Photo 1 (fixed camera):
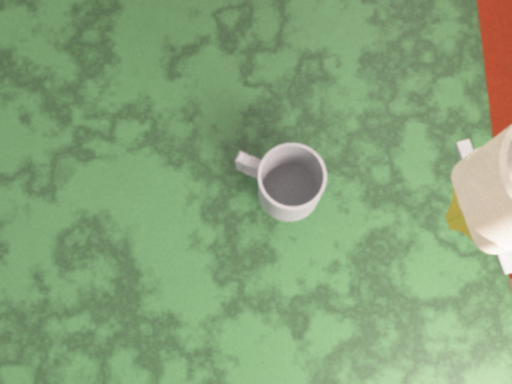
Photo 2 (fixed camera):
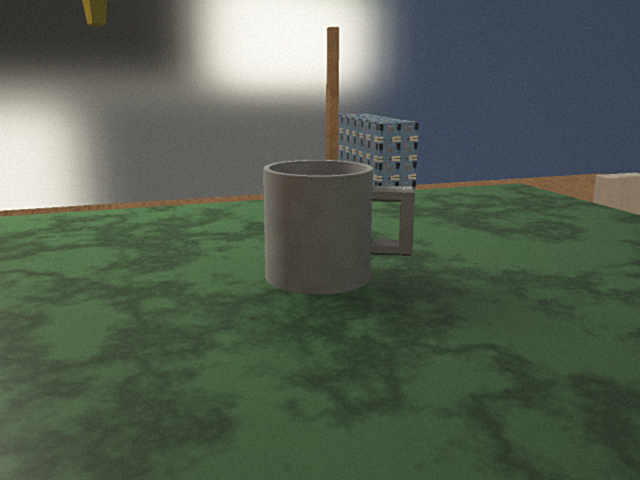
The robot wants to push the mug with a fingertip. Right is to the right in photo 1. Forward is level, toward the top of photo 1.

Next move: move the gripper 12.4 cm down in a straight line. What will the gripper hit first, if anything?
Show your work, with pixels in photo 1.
Path of the gripper's tip: (451, 221) to (413, 240)
Height above the table: 16.4 cm to 4.1 cm
Nothing is in the way.
Answer: Nothing
